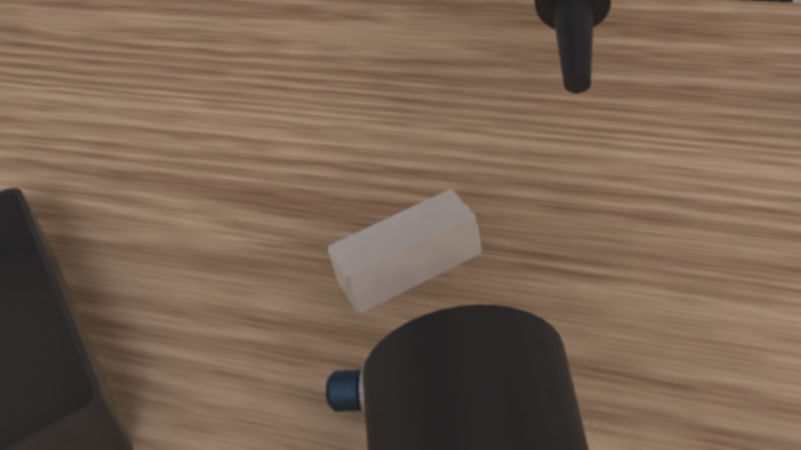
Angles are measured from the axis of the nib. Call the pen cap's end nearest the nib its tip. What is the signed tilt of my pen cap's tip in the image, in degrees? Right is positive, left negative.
-10°
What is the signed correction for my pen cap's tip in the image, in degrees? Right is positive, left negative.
10°
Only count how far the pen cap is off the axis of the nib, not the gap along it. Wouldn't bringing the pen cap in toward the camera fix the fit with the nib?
No
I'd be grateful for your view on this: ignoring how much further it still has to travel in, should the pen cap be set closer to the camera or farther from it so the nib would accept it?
farther
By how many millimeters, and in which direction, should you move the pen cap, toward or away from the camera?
2.0 mm away from the camera
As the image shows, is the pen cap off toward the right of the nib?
No
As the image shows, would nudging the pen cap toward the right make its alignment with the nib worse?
No
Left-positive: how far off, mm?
7.9 mm
